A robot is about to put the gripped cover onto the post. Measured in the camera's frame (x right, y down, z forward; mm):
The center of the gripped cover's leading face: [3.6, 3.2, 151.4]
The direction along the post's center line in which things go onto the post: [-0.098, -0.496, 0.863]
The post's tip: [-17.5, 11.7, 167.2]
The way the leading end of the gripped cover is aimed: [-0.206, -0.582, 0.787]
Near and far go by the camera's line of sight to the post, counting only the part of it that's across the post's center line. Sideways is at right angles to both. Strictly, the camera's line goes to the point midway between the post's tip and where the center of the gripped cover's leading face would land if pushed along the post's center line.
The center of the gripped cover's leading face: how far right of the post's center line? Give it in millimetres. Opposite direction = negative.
21

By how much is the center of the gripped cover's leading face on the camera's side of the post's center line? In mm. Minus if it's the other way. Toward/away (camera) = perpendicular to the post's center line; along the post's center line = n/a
14

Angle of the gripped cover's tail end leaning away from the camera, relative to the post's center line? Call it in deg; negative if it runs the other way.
7

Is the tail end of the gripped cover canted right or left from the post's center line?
right
